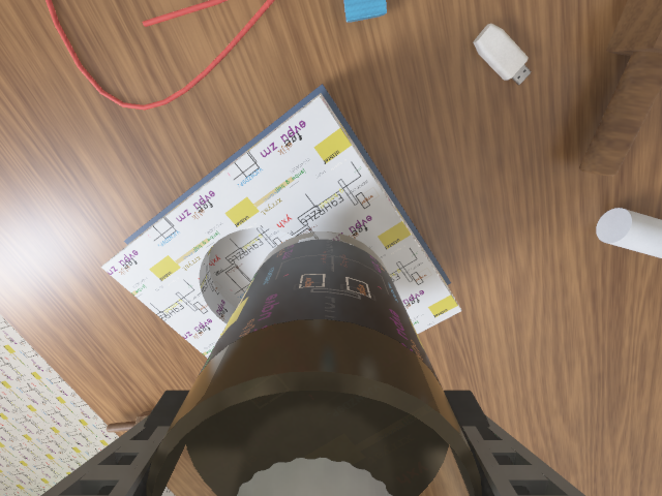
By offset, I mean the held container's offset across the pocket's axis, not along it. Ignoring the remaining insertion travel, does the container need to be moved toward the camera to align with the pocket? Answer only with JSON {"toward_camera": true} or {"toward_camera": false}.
{"toward_camera": false}

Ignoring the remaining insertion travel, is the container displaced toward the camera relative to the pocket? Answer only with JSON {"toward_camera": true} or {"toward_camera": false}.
{"toward_camera": true}

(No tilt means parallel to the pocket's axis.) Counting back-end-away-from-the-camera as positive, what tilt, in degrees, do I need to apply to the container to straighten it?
9.0 degrees

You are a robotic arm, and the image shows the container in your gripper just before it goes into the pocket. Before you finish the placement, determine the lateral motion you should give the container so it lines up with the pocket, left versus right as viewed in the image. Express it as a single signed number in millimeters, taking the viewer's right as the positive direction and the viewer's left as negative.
-28.4 mm

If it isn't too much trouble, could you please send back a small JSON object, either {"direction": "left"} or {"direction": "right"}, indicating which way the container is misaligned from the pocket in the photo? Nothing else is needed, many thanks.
{"direction": "right"}

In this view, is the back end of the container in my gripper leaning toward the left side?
Yes

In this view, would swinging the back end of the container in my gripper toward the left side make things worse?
Yes
